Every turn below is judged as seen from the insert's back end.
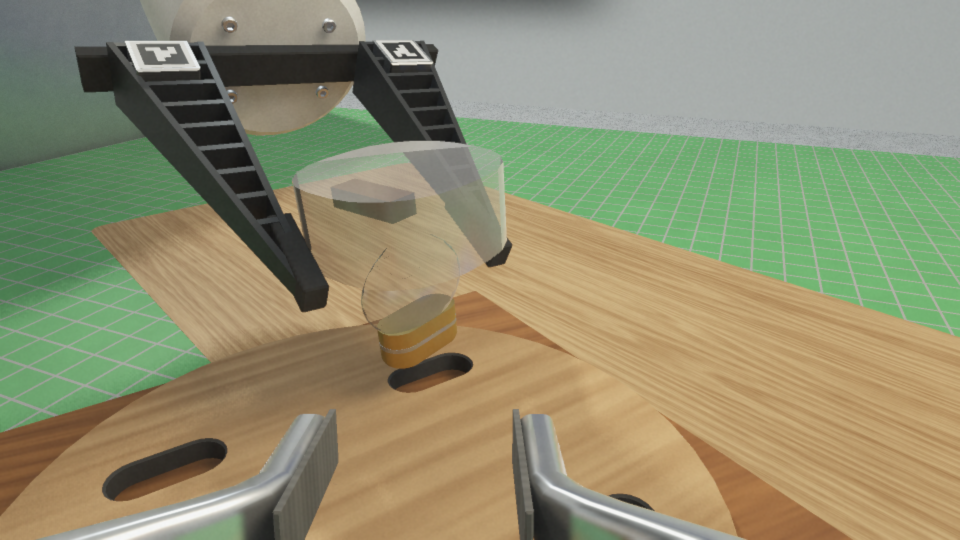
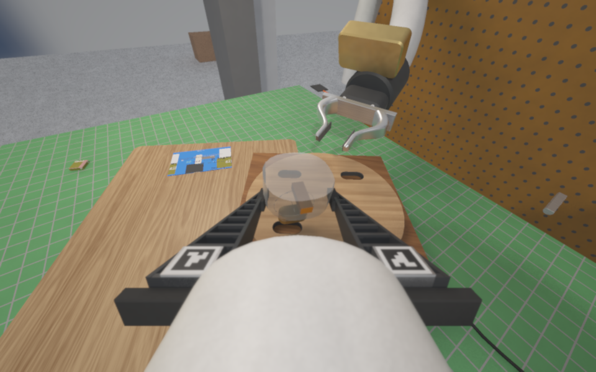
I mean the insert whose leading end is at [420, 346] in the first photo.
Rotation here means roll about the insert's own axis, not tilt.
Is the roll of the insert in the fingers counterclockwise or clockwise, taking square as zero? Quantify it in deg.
Counterclockwise, 16°
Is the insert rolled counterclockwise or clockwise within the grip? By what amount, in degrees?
Counterclockwise, 16°
